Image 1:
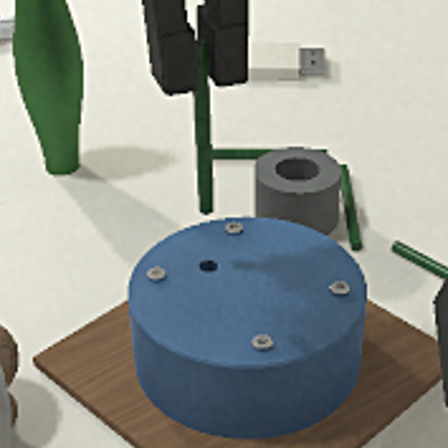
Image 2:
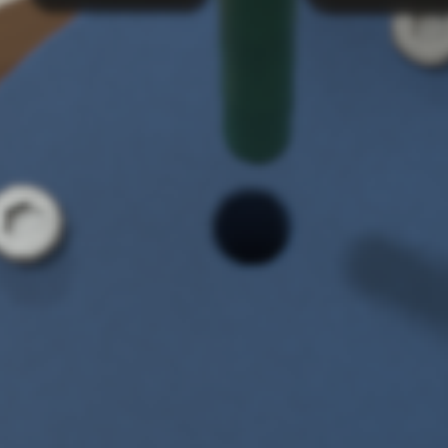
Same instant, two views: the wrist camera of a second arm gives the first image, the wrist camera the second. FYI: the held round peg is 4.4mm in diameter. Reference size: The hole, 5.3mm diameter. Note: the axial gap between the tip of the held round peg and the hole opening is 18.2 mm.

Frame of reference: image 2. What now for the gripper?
Move the held round peg 1.2 mm toward the bottom of the picture. Then push it straight in.
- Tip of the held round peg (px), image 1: x=206, y=210
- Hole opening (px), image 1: x=208, y=265
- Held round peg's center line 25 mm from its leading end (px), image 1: x=203, y=132
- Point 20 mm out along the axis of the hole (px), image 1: x=206, y=207
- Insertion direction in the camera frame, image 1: [0.08, 0.73, 0.68]
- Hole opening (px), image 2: x=252, y=227
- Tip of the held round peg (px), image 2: x=257, y=132
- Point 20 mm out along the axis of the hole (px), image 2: x=252, y=143
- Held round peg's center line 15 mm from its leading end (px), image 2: x=257, y=55
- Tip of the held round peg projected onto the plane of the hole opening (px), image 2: x=257, y=210
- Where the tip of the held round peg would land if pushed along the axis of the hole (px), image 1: x=208, y=263
